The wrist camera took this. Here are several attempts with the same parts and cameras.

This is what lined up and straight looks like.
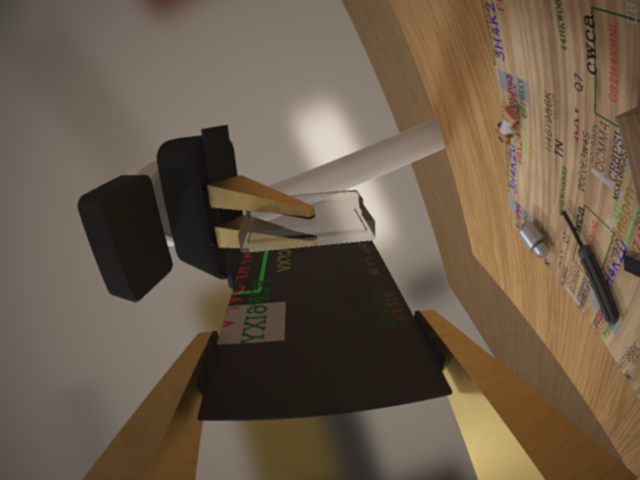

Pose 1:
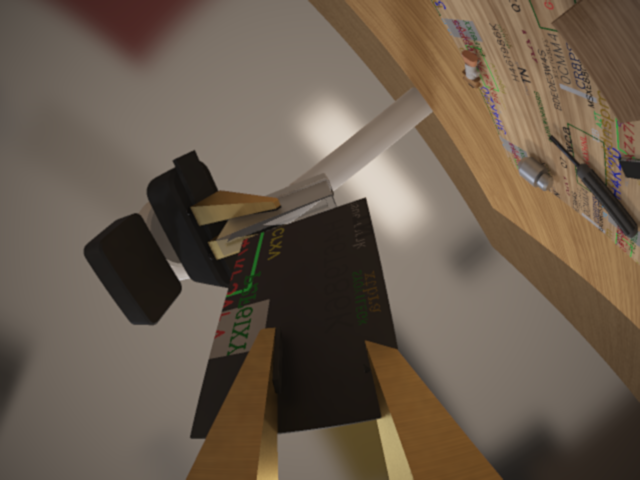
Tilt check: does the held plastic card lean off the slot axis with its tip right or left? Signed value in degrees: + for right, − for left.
2
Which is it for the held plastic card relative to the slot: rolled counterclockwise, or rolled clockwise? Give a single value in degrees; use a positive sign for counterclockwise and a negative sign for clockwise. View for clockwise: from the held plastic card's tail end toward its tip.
2
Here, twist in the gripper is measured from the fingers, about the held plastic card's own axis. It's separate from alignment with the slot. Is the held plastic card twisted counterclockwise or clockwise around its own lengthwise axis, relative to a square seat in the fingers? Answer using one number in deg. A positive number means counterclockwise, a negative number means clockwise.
19
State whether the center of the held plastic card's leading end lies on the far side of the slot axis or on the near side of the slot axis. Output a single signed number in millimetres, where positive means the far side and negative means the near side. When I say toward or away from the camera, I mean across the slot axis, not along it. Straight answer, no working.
-13
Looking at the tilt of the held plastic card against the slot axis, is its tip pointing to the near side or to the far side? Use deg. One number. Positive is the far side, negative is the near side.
-15
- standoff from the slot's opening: 29 mm

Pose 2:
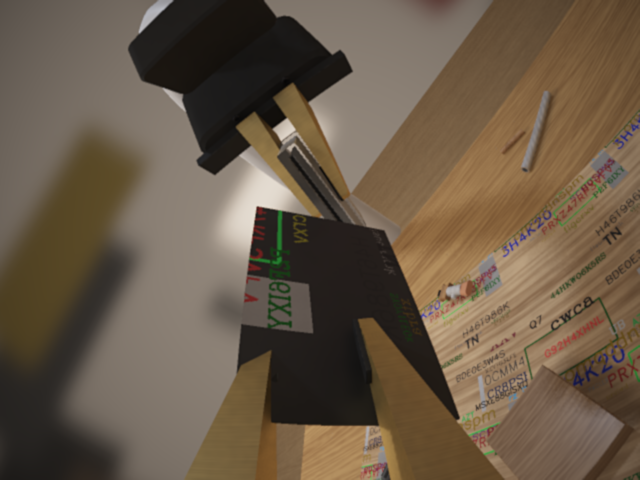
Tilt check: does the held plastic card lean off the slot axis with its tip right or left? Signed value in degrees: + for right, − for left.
0
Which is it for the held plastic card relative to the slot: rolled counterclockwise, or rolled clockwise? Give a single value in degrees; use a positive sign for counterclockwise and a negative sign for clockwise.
39
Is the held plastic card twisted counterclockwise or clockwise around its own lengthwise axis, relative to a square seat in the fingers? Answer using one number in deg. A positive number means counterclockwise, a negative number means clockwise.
-19
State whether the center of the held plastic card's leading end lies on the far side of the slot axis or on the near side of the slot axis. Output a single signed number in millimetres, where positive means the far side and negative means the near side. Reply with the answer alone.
0
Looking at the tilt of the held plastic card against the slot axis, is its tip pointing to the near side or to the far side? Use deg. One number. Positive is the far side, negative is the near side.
-12
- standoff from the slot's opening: 12 mm

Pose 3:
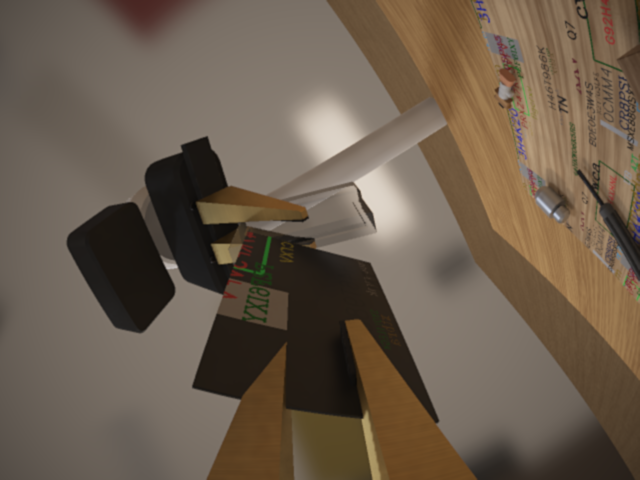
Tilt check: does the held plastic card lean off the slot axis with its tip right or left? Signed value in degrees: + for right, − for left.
0
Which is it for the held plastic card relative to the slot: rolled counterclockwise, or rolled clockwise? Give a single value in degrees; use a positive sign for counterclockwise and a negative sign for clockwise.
-31
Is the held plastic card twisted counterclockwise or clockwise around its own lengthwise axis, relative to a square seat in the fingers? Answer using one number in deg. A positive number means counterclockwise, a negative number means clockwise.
-21
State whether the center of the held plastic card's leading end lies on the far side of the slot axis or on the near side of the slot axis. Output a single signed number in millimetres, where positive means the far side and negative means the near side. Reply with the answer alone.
3
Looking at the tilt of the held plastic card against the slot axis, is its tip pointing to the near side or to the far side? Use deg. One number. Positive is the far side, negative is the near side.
0
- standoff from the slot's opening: 0 mm

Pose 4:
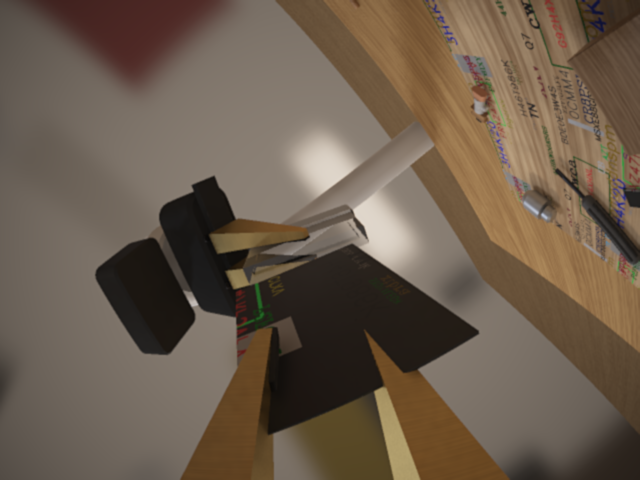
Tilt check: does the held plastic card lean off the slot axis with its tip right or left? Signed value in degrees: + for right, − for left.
-9
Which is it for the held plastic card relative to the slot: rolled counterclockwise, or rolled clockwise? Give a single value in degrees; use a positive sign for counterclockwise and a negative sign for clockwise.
0
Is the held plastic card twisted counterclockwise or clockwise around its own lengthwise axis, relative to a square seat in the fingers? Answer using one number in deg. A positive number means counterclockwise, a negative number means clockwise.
15
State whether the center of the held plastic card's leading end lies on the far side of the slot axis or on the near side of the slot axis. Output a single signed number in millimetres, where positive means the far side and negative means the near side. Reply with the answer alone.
-2
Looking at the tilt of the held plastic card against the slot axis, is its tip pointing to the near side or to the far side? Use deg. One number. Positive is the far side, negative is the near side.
2
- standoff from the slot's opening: 20 mm

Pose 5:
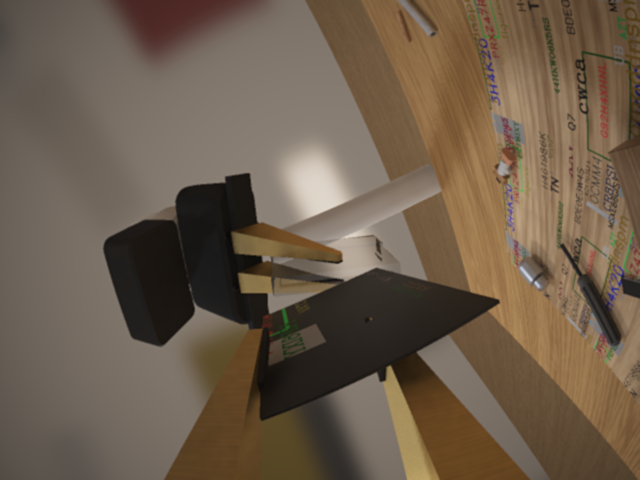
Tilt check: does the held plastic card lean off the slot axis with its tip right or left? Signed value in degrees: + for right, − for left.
-7
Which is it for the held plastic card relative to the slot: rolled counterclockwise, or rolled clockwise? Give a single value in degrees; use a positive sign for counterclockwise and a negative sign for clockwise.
16
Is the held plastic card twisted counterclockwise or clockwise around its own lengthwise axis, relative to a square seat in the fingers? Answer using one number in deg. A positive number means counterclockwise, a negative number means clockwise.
17
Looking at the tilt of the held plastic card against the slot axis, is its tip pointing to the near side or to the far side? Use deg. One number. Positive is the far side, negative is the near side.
12
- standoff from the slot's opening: 14 mm

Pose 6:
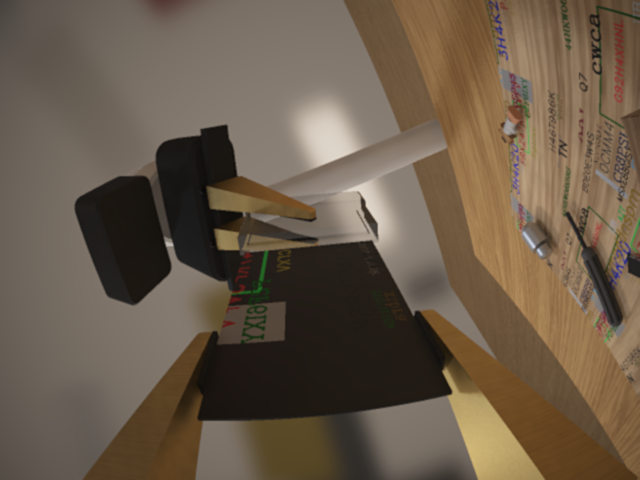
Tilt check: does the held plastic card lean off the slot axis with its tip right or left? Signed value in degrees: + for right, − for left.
0
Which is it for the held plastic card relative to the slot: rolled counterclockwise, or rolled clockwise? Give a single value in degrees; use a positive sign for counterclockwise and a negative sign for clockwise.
0
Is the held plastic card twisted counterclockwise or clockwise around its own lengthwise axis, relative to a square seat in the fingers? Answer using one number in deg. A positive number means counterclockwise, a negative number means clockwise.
0
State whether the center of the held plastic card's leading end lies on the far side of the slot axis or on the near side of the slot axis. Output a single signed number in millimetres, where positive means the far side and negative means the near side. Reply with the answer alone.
0
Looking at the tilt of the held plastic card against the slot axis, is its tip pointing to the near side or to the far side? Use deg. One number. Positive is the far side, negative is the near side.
0
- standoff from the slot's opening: 9 mm

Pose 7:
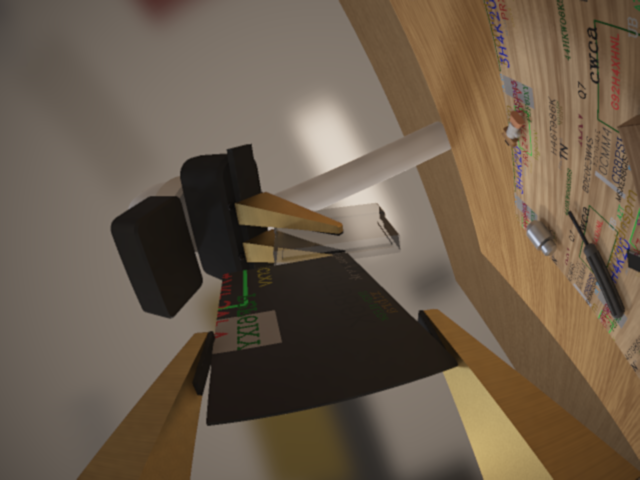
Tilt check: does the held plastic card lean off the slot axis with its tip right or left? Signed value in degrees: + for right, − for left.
-9
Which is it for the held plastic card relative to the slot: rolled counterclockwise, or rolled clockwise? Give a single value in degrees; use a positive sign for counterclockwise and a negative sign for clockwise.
-1
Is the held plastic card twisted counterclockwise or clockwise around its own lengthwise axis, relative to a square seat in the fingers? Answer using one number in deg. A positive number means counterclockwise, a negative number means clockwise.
1
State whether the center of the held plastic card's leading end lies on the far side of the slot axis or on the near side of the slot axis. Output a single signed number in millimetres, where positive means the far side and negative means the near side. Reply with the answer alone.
-7
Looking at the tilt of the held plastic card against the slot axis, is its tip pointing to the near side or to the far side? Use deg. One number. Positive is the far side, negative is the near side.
6
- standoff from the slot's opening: 20 mm
